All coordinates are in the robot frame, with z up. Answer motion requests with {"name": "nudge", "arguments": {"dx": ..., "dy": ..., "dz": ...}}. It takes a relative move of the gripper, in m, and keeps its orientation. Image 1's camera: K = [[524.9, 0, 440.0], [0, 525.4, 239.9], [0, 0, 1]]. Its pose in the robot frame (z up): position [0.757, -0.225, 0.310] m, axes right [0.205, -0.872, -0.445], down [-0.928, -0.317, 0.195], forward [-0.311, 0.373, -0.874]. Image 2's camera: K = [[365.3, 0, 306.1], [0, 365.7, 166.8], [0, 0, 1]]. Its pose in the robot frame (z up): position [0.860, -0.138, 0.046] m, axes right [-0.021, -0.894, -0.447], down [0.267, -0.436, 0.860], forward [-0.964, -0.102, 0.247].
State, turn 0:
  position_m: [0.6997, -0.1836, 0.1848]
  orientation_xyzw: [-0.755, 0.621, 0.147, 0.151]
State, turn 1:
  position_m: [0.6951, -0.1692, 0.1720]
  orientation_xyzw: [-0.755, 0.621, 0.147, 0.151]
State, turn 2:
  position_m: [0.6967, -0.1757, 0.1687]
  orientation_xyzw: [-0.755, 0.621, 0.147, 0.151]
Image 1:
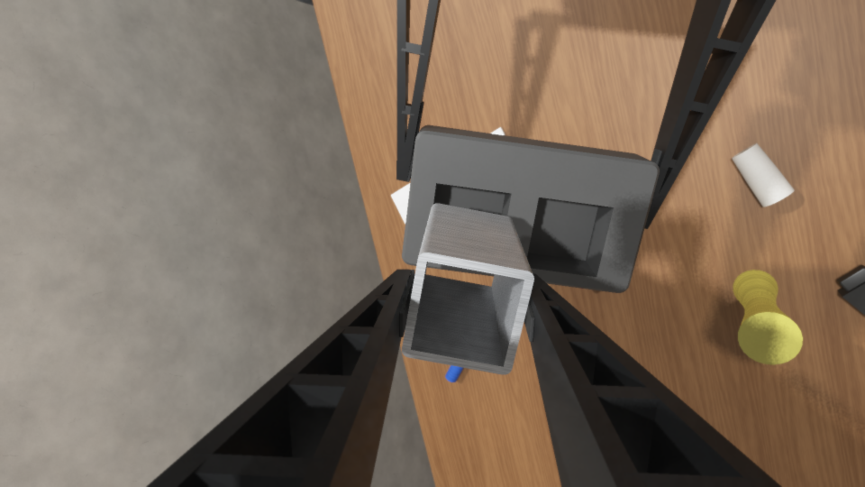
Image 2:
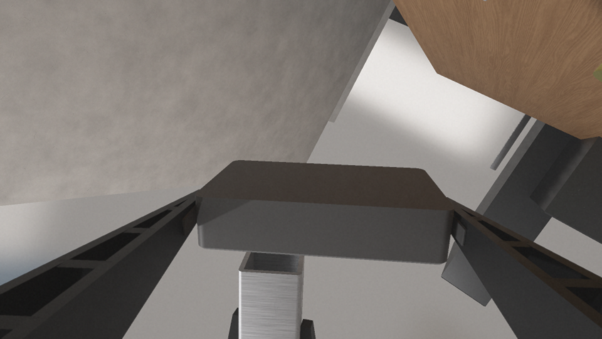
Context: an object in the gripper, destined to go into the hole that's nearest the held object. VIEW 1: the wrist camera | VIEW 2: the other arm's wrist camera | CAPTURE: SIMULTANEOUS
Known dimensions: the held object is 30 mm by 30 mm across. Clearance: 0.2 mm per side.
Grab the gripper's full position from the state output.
[0.6967, -0.1757, 0.1687]
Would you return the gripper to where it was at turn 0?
{"name": "nudge", "arguments": {"dx": 0.0030, "dy": -0.0079, "dz": 0.0161}}
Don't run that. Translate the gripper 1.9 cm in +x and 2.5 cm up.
{"name": "nudge", "arguments": {"dx": 0.0190, "dy": 0.0000, "dz": 0.0250}}
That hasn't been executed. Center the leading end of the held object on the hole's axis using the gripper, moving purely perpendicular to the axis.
{"name": "nudge", "arguments": {"dx": 0.0029, "dy": -0.0009, "dz": -0.0004}}
